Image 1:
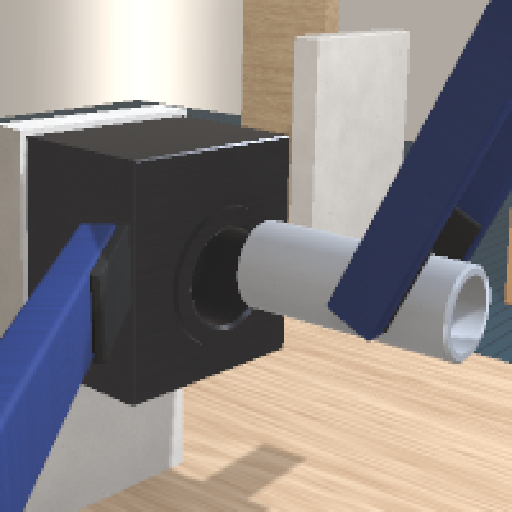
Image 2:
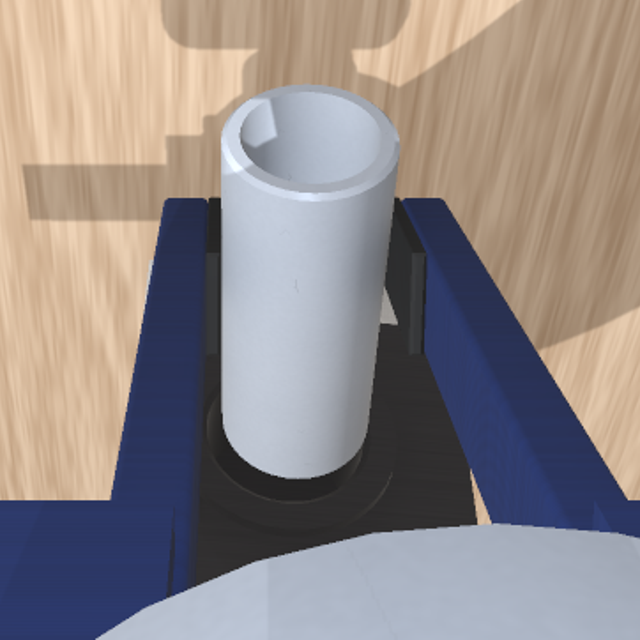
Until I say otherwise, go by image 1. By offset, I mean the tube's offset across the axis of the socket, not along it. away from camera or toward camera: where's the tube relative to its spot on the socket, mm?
toward camera, 2.4 mm

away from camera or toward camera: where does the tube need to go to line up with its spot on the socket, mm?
away from camera, 2.4 mm

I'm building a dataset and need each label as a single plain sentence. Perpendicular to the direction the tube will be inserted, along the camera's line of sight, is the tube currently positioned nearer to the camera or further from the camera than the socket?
It is positioned nearer to the camera.

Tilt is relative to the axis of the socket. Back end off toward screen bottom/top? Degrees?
Toward screen top, 2°

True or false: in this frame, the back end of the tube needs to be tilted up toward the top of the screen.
False

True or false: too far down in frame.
False

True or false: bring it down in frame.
True

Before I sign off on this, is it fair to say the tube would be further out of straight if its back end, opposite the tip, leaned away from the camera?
Yes

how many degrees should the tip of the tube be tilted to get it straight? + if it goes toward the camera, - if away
-6°

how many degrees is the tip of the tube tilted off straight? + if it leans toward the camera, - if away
+6°
